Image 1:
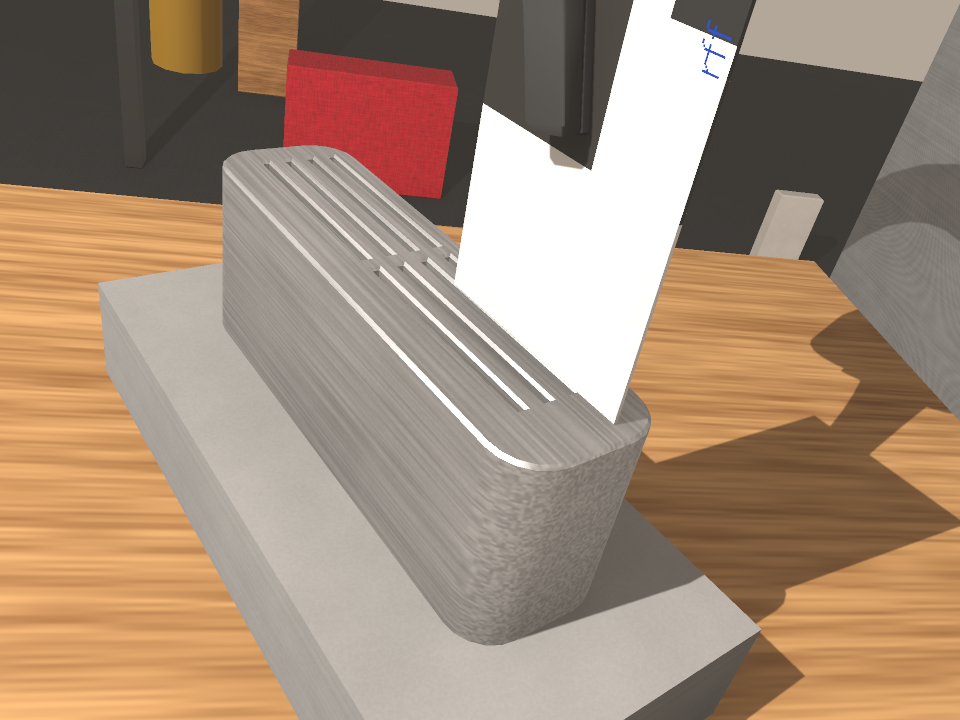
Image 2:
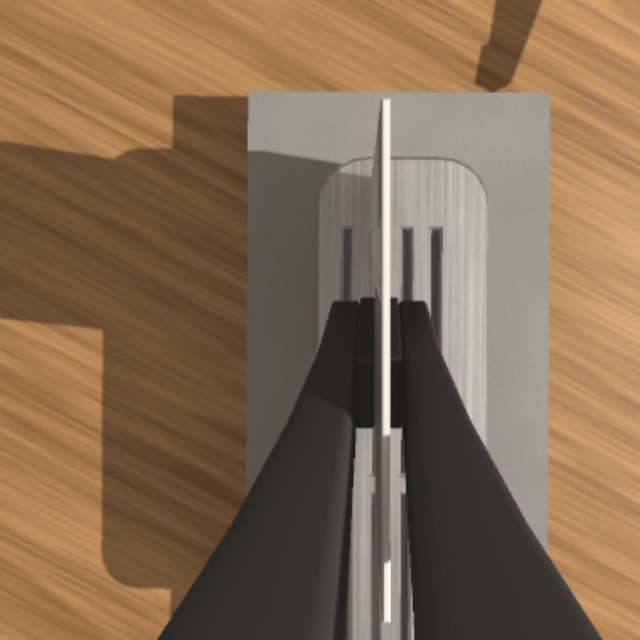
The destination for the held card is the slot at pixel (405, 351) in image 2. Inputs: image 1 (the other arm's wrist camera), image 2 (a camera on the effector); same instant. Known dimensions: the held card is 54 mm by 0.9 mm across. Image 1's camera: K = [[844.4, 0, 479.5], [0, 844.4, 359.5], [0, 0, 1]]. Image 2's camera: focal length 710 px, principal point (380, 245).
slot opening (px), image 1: (467, 325)
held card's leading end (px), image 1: (528, 347)
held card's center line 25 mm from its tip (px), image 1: (552, 243)
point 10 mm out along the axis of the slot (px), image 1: (475, 285)
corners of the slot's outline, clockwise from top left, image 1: (398, 265), (405, 264), (548, 396), (542, 399)
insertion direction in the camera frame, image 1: [-0.17, 0.80, 0.57]
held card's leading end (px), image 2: (373, 298)
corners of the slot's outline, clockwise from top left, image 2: (402, 232), (410, 232), (408, 471), (401, 471)
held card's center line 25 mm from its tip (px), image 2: (375, 308)
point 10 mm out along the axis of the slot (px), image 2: (407, 358)
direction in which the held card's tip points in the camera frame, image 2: [-0.03, 0.00, 1.00]
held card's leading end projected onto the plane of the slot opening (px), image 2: (373, 298)
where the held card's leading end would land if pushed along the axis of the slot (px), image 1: (527, 348)

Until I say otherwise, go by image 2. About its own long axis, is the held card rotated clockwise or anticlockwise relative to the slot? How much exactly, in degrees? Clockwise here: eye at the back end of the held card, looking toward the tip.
0°

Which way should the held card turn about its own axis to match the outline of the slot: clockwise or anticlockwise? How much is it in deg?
0°

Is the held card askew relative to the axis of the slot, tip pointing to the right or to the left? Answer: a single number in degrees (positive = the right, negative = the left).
-1

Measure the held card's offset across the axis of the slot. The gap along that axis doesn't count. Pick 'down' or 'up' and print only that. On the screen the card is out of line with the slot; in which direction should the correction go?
down

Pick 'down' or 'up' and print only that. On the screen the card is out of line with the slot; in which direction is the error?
up

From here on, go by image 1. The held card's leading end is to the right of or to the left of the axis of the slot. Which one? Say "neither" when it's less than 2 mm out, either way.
right

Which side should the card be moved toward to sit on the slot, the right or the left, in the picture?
left
